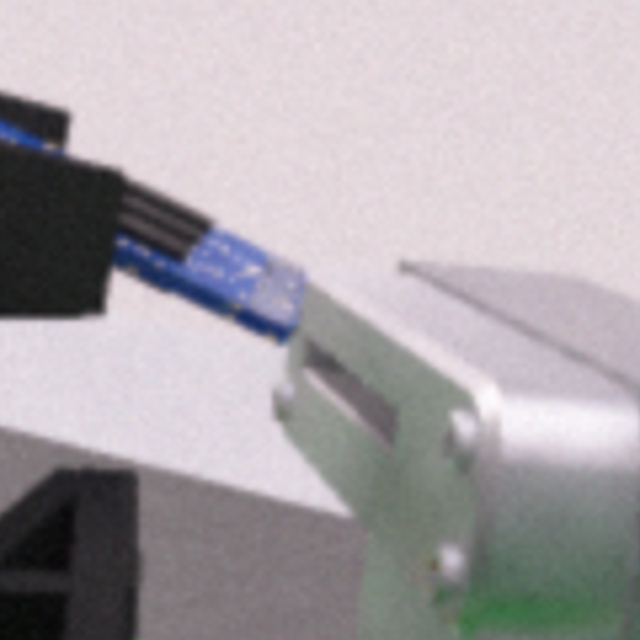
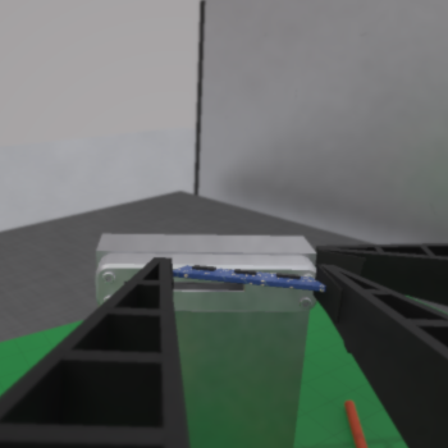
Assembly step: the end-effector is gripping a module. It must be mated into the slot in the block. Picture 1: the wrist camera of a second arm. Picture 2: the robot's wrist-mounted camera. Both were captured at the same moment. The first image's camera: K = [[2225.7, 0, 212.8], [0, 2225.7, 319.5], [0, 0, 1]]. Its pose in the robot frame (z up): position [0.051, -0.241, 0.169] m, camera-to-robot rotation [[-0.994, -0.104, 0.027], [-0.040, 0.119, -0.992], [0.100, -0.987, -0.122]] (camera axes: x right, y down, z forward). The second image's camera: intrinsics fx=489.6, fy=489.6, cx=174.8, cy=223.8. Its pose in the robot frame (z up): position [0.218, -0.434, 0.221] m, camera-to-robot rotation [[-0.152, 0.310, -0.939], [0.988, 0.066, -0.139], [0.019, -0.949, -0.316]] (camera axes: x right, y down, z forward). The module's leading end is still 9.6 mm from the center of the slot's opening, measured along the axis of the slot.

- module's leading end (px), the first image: (297, 305)
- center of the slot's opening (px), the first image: (344, 388)
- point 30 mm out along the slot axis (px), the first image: (37, 364)
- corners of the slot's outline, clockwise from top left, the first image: (305, 338), (396, 415), (392, 451), (302, 367)
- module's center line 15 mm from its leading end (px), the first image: (141, 229)
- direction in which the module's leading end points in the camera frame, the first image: [0.90, 0.44, -0.01]
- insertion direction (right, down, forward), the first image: [0.99, 0.08, 0.14]
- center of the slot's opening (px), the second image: (184, 286)
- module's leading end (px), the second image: (247, 273)
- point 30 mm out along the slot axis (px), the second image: (187, 325)
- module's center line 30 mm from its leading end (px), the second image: (246, 279)
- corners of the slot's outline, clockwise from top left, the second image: (124, 282), (244, 283), (243, 290), (124, 289)
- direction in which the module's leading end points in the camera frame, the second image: [0.16, 0.03, 0.99]
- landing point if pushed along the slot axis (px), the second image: (243, 262)
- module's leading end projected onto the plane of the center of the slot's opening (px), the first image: (406, 314)
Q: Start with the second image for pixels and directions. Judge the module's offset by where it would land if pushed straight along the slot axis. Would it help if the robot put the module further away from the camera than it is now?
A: Yes
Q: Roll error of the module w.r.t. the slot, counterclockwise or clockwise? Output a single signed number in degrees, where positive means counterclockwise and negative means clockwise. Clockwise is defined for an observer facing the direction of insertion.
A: -2.3
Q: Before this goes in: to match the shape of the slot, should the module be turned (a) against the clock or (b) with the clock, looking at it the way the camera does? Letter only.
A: a
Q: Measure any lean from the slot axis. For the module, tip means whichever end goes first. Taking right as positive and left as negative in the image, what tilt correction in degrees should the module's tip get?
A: -5.4°
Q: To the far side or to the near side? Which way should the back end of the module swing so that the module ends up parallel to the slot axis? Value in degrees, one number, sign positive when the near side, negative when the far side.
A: -22.0
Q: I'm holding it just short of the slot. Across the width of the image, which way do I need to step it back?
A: To the left.
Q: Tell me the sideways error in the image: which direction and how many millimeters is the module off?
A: Right, 24.6 mm
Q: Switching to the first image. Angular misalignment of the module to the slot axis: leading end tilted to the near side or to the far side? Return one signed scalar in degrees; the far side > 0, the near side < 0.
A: -8.2
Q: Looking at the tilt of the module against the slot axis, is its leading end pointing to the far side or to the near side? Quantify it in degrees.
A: near side, 8.2 degrees
